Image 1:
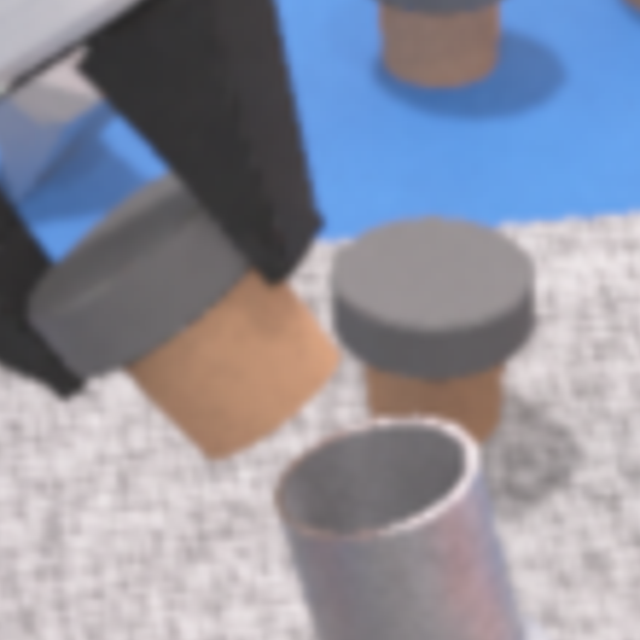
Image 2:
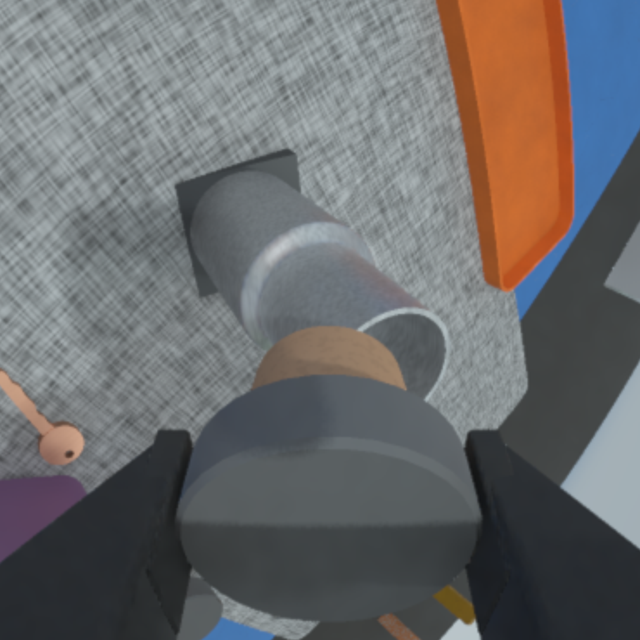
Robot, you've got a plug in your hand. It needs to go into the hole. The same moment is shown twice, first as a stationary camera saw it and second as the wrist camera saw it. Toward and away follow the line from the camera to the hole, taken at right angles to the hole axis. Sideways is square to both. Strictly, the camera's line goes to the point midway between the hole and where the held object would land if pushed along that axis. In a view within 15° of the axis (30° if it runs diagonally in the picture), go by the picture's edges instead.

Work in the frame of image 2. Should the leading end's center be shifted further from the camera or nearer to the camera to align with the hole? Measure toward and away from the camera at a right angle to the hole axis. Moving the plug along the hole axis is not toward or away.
Further

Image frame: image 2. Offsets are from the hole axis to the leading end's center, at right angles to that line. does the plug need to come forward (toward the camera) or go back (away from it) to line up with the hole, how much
back, 19 mm

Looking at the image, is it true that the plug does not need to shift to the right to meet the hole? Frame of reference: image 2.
No

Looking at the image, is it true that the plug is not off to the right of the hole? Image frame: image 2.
Yes

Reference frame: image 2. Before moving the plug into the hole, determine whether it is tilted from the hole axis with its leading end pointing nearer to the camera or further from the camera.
Further

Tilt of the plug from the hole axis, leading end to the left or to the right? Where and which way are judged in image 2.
Right

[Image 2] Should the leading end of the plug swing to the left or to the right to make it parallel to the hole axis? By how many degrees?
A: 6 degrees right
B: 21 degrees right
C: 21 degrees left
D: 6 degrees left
C
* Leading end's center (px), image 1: (272, 404)
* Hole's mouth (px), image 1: (375, 477)
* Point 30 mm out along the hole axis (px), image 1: (332, 328)
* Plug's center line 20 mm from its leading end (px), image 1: (198, 316)
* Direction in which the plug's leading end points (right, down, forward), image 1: [0.57, 0.71, 0.41]
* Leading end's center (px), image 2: (328, 389)
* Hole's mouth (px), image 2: (389, 375)
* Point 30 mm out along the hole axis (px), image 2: (466, 458)
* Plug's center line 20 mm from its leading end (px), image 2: (328, 462)
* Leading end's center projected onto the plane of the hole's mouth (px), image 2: (310, 365)
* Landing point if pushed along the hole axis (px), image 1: (284, 446)

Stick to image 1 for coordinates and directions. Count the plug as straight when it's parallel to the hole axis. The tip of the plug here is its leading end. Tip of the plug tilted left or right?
Right

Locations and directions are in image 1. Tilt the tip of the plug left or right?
Left
